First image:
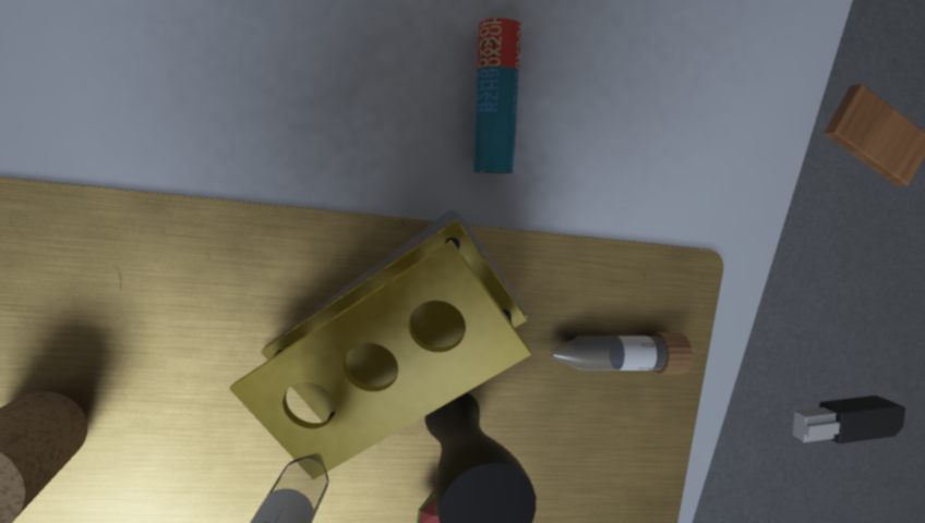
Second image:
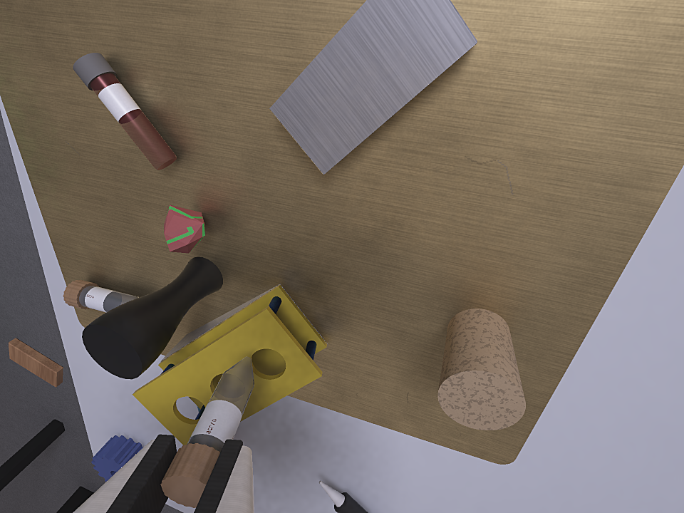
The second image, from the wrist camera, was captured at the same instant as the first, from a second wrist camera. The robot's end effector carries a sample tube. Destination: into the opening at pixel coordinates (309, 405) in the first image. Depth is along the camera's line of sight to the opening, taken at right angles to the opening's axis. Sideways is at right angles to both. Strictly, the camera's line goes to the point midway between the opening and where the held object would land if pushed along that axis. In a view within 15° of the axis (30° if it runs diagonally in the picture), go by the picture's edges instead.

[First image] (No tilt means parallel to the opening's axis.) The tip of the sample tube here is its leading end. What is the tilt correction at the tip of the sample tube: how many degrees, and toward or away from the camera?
10° toward the camera

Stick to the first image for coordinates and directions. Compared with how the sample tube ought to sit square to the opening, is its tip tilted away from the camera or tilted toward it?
Away from the camera

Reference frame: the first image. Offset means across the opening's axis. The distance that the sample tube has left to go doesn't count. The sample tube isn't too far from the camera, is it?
Yes, it is.

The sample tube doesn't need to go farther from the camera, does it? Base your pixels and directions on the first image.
No, it doesn't.

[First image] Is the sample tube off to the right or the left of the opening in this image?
The right
